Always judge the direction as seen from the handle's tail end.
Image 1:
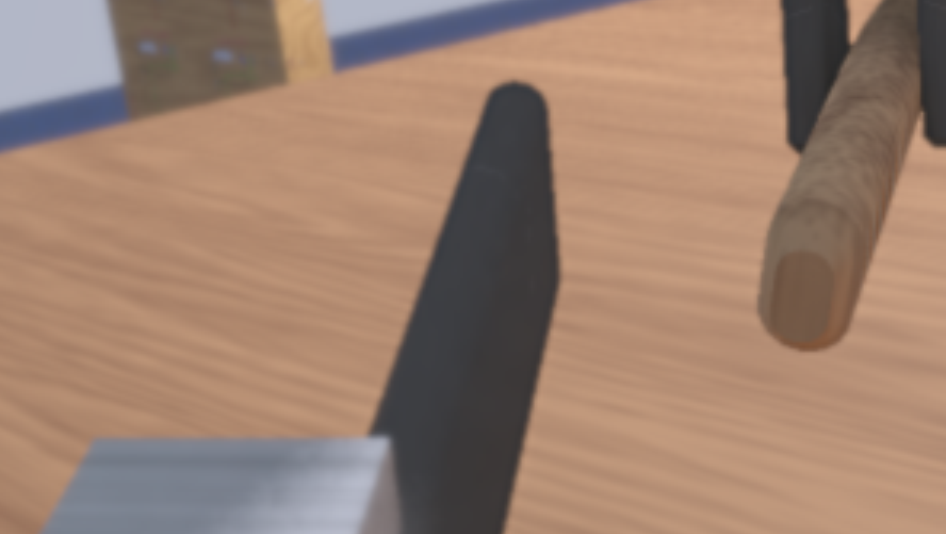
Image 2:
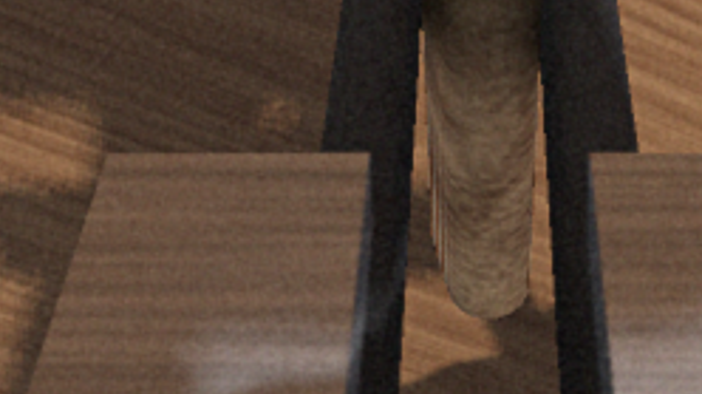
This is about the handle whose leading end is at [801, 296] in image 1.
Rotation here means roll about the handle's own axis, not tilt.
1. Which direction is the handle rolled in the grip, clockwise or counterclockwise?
counterclockwise
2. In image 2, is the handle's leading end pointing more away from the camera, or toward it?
away
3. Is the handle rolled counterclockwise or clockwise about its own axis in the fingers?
counterclockwise
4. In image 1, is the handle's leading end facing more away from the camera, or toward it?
toward
